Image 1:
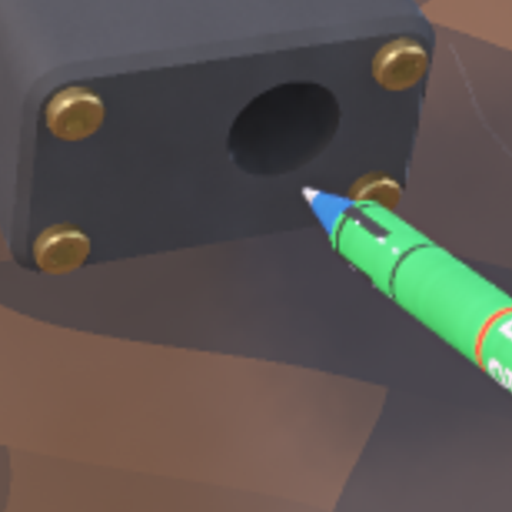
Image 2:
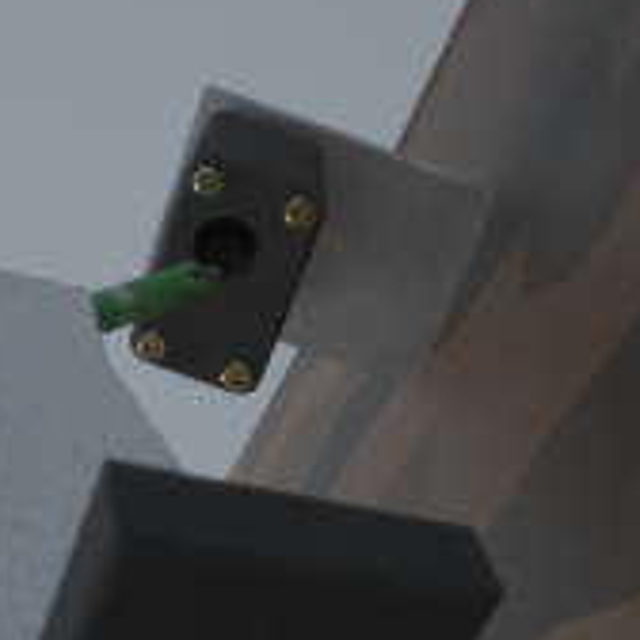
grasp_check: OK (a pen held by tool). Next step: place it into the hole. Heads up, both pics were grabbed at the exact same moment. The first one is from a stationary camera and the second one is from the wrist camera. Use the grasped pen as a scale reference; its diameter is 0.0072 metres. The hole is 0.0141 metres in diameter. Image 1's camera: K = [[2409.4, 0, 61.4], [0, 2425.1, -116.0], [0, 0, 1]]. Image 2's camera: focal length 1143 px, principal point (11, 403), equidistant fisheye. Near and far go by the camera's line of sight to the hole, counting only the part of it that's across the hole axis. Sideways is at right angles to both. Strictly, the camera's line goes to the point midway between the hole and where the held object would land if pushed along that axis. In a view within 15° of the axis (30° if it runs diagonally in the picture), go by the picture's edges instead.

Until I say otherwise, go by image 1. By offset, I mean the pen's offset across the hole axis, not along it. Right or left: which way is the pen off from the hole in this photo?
It's off to the left.
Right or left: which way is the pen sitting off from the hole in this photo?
left
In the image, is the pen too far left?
Yes
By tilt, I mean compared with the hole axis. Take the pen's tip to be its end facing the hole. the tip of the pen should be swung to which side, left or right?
right
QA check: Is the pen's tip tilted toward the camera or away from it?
The tip is tilted 16° away from the camera.
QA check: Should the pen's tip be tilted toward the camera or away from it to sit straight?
The tip should be tilted 16° toward the camera.
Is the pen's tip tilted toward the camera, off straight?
No.
